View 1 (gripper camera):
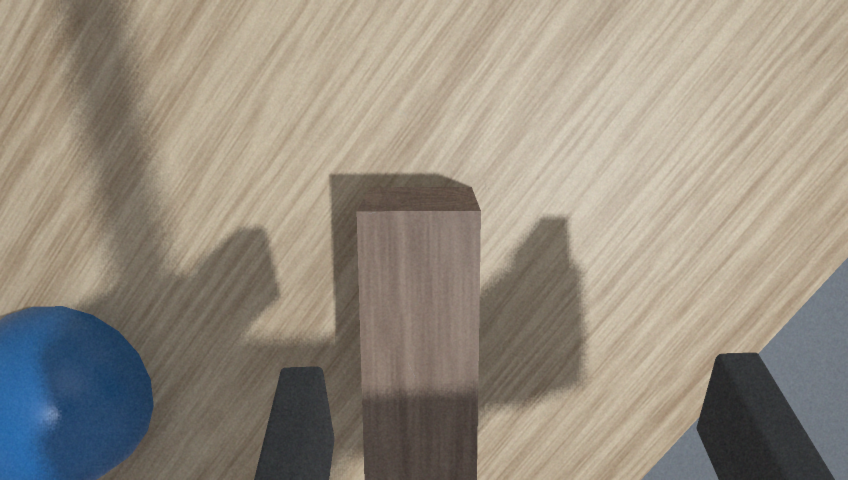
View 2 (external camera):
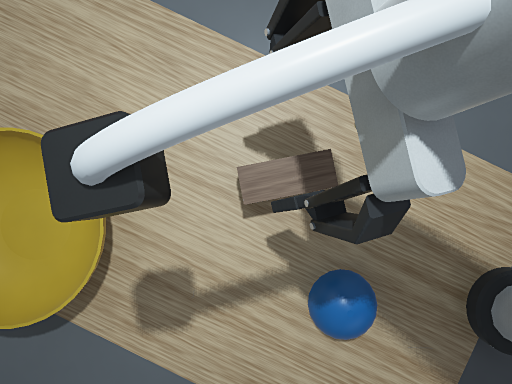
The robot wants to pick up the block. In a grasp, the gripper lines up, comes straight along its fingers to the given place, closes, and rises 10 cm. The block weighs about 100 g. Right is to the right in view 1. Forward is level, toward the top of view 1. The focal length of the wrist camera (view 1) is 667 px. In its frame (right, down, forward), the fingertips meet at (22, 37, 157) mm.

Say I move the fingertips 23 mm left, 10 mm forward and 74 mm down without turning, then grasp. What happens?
It's held firmly, and lifts cleanly.
